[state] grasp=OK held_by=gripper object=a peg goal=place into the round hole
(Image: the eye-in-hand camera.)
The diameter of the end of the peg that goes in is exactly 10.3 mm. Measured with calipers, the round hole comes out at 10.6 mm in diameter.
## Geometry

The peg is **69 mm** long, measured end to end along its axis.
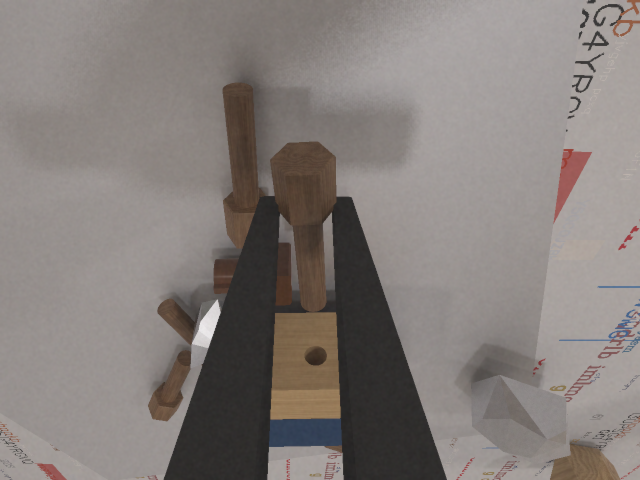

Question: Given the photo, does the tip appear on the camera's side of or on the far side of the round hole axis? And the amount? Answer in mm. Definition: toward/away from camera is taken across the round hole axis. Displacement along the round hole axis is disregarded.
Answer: camera's side, 2.3 mm
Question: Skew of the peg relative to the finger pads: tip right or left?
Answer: right
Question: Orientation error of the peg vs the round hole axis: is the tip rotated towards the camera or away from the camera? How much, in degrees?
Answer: towards, 1°
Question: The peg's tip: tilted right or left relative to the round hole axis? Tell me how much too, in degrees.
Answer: right, 3°
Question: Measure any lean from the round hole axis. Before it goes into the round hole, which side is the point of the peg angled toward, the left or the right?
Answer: It's angled toward the right.
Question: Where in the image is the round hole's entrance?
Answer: (315,355)
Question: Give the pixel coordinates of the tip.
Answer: (313,301)
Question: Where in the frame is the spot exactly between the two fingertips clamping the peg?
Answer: (305,203)
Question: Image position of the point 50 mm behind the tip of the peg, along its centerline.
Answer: (306,205)
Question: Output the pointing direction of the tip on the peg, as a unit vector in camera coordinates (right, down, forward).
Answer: [0.05, 0.72, 0.69]
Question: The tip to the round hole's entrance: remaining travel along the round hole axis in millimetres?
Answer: 43.8 mm
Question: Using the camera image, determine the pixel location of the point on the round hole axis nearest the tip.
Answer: (317,296)
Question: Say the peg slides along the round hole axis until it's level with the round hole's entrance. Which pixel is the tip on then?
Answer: (312,359)
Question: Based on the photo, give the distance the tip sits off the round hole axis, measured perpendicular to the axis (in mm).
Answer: 2.8 mm
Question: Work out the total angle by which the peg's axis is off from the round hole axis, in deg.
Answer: 3°
